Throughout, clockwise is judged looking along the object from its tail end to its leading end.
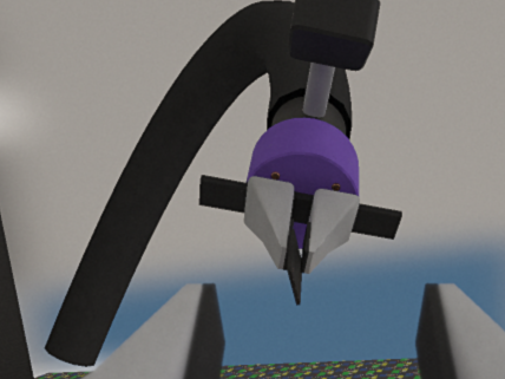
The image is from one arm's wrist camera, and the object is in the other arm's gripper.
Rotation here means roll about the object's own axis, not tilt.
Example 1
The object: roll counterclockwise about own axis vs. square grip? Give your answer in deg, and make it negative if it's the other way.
-20.0
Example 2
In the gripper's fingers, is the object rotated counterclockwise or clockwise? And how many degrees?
20.0° clockwise
